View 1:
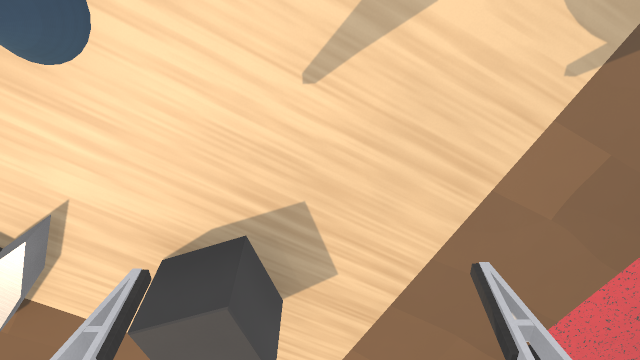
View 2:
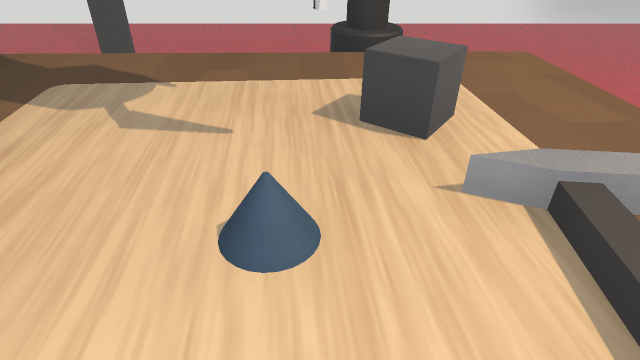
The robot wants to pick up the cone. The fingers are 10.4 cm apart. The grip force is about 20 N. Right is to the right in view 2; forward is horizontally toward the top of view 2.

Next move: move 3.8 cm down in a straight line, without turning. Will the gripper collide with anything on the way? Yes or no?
No
